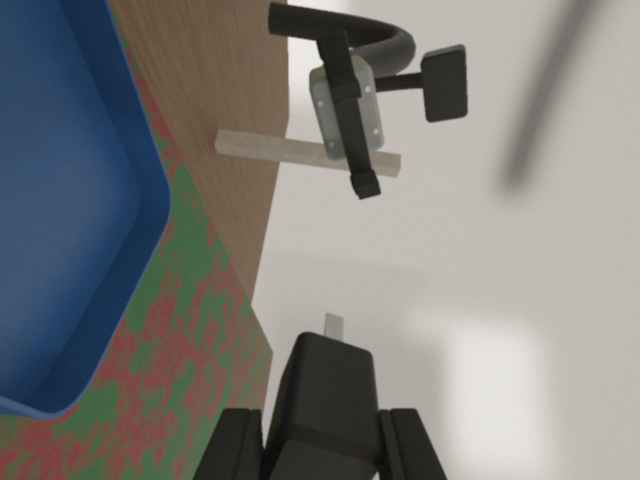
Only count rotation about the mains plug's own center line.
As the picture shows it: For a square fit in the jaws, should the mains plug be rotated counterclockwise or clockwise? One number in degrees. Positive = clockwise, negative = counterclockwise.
-19.1

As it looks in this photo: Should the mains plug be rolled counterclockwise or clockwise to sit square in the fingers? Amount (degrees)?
Counterclockwise, 19.1°

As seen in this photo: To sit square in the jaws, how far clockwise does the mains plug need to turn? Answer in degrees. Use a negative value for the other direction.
-19.1
